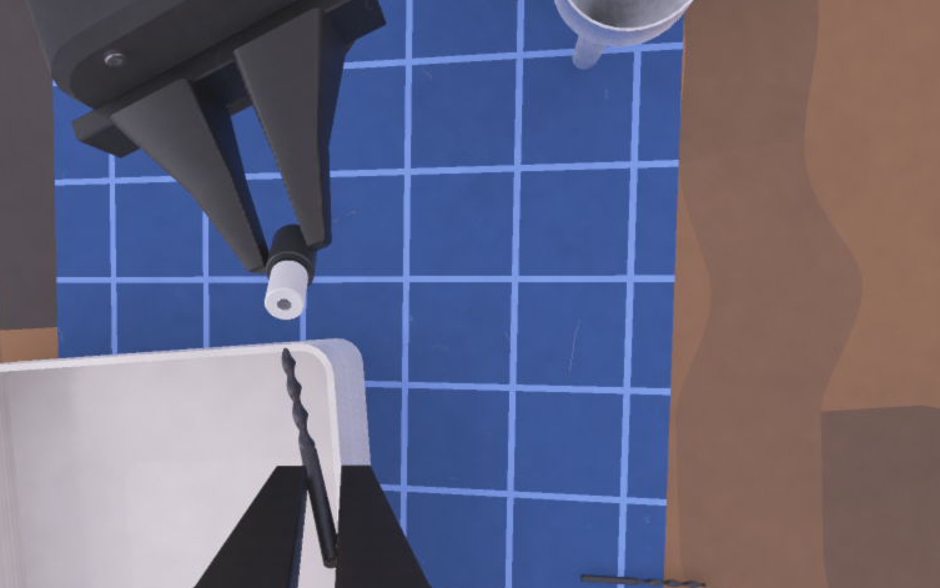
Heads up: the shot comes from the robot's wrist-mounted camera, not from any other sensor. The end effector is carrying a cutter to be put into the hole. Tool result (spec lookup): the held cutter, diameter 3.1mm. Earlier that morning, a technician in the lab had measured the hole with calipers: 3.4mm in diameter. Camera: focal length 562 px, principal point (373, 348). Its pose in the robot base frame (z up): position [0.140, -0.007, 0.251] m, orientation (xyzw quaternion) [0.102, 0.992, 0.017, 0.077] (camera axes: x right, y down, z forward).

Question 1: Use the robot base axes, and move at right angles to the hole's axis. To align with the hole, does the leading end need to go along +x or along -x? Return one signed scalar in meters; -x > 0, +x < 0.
-0.0013

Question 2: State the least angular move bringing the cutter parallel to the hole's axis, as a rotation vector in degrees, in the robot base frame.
[4, 10, -9]

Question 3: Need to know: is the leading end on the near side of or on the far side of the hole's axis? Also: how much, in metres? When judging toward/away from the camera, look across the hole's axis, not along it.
far side, 0.0015 m

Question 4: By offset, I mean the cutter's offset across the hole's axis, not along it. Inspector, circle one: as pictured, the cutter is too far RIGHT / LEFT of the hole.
Right

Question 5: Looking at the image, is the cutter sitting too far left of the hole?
No

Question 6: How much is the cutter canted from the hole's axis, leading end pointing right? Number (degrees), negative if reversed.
-14

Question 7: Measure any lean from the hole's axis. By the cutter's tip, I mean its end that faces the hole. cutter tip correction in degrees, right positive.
14

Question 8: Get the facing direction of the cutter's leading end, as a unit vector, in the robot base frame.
[0.23, -0.67, -0.71]
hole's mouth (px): (284, 305)
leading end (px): (286, 352)
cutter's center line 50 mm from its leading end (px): (333, 563)
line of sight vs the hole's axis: 37°
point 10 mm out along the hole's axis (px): (279, 332)
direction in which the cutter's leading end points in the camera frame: [-0.26, -0.64, 0.73]
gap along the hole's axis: 0.0147 m
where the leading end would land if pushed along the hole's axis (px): (293, 311)
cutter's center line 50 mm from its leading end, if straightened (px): (252, 572)
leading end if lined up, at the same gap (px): (277, 345)
